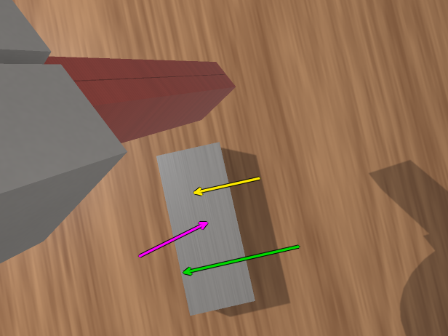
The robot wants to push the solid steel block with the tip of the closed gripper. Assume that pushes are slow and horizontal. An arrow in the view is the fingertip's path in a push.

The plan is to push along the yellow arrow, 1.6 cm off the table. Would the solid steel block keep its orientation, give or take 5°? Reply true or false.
false
